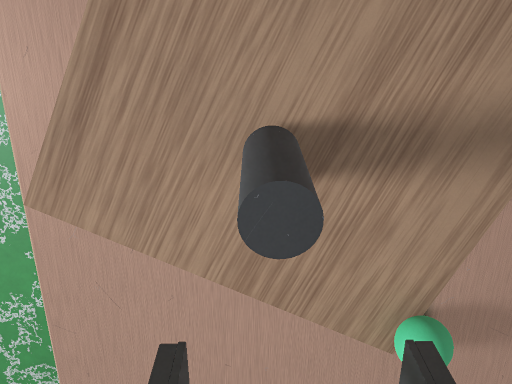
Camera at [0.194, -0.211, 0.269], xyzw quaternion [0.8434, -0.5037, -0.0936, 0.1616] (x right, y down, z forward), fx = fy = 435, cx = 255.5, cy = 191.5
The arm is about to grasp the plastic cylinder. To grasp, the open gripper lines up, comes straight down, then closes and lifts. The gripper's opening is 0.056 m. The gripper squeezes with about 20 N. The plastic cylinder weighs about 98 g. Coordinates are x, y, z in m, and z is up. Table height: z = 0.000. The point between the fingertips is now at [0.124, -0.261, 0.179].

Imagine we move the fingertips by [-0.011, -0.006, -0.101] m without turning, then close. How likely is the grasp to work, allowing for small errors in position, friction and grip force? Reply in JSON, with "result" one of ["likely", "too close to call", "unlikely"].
{"result": "too close to call"}
